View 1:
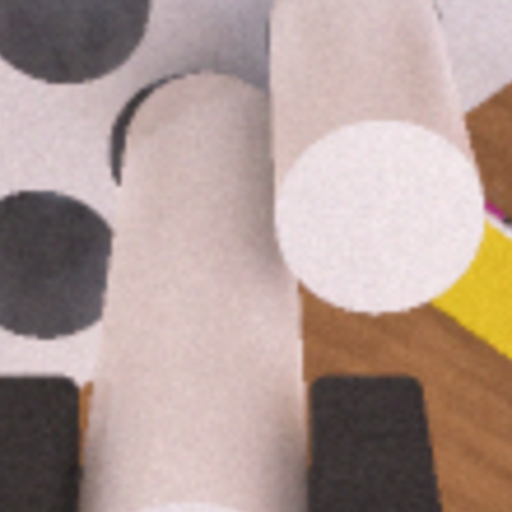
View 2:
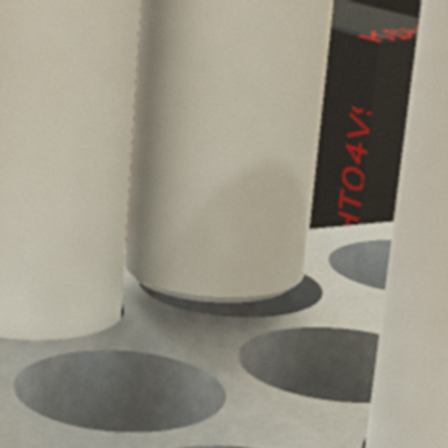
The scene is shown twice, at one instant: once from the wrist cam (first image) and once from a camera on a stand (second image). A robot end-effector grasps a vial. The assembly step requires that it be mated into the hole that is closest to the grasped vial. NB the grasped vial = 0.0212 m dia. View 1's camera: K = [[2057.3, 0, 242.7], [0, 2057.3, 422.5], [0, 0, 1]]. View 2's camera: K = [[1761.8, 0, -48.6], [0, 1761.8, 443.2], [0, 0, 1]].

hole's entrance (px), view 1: (193, 153)
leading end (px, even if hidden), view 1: (208, 149)
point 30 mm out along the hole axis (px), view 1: (187, 251)
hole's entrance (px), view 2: (230, 285)
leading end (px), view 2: (212, 275)
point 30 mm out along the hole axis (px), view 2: (252, 34)
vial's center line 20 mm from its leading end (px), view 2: (226, 109)
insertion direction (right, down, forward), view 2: [-0.02, 0.91, 0.42]
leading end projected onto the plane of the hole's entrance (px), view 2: (211, 286)
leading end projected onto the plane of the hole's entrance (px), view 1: (208, 144)
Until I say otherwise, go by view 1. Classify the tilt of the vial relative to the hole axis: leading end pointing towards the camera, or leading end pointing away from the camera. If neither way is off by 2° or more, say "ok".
ok
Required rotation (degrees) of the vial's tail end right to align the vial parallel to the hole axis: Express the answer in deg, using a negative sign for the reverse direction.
0
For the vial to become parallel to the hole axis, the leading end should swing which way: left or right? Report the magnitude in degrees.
0°
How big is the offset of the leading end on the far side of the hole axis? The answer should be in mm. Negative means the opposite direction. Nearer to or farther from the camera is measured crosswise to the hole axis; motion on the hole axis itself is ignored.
-1.4
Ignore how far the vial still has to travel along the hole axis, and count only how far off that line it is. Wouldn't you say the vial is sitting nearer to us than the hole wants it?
Yes
